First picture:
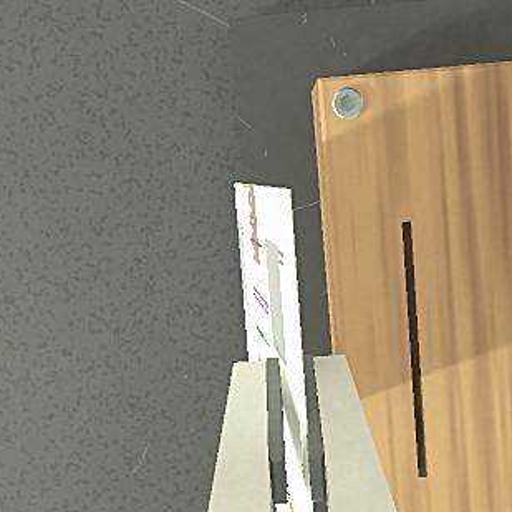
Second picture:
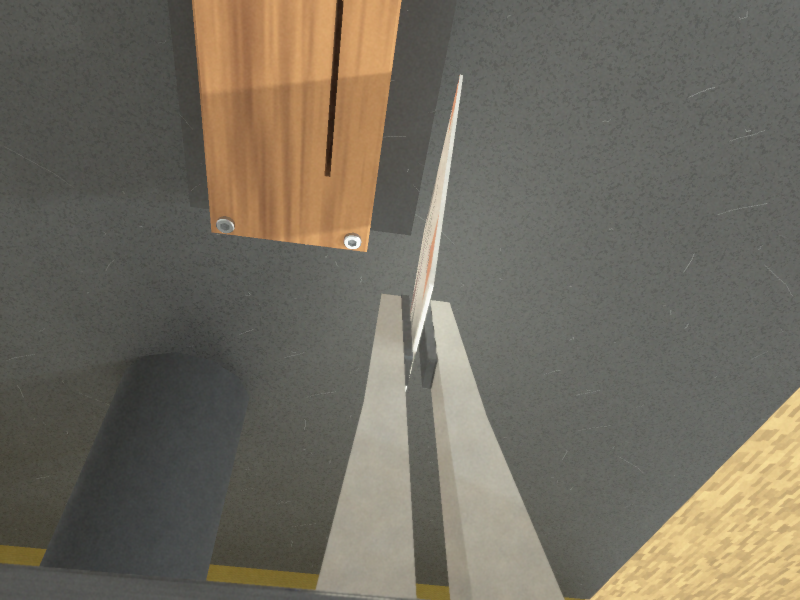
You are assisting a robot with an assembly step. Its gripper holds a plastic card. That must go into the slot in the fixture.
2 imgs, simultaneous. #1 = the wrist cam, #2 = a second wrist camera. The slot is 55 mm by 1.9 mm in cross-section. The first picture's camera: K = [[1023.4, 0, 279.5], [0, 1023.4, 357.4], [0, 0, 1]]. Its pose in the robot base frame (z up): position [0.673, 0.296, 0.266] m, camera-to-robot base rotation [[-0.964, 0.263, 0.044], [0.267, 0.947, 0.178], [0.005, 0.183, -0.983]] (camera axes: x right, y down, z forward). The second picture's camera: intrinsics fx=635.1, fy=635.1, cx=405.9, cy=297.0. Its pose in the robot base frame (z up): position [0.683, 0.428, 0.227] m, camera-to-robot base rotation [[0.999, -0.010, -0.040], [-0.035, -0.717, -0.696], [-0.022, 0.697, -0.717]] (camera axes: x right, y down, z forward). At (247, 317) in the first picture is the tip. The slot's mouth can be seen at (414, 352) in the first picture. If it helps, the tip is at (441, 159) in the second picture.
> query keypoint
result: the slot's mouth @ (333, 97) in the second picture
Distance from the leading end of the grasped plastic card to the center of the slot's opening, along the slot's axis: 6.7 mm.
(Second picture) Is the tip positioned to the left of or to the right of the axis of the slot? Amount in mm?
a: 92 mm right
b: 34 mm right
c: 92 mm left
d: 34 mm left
b
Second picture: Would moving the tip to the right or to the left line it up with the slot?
left
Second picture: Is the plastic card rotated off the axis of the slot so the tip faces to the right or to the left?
right
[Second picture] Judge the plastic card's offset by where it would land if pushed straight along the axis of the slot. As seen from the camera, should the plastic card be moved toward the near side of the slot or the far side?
near
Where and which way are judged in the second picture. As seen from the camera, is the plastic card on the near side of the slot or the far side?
far
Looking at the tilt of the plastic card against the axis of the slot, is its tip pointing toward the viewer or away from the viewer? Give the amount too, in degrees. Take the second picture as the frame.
away, 0.4°
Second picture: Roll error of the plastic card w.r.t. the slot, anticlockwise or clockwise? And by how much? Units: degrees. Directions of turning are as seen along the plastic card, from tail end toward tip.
clockwise, 0.8°
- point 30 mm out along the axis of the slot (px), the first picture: (436, 381)
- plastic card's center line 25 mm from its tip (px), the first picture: (258, 336)
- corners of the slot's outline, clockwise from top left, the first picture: (401, 224), (411, 223), (427, 474), (418, 475)
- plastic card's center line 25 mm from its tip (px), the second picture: (434, 207)
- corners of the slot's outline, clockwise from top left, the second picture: (336, 1), (343, 2), (330, 175), (324, 174)
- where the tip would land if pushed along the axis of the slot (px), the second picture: (441, 147)
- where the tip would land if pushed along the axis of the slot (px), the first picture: (248, 313)
